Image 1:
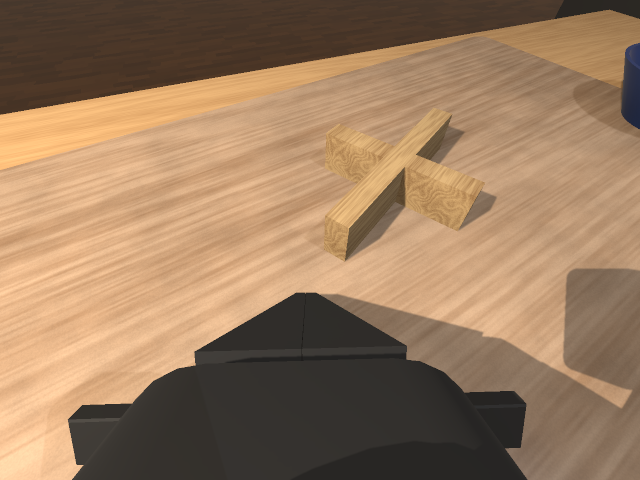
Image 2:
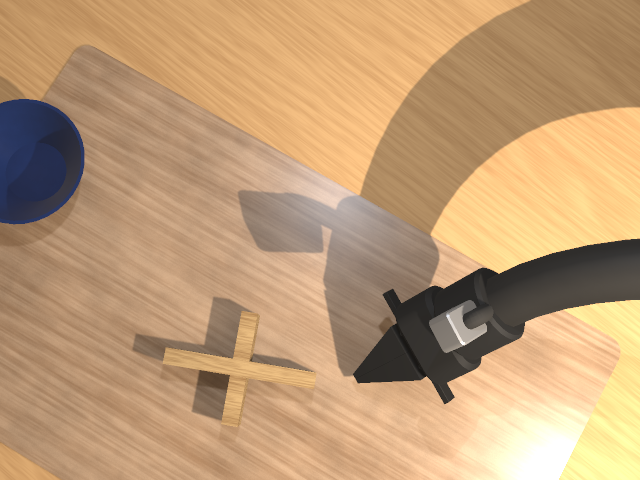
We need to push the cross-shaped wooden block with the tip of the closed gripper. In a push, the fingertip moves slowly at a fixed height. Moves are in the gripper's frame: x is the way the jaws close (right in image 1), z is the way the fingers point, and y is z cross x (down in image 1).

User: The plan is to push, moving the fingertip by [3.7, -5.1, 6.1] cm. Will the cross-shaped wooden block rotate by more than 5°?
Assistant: Yes

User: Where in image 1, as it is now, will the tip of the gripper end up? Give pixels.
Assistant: [360, 198]

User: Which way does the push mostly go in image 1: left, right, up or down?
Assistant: up

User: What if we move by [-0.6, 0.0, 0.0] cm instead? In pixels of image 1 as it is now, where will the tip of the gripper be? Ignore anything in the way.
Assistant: [293, 306]
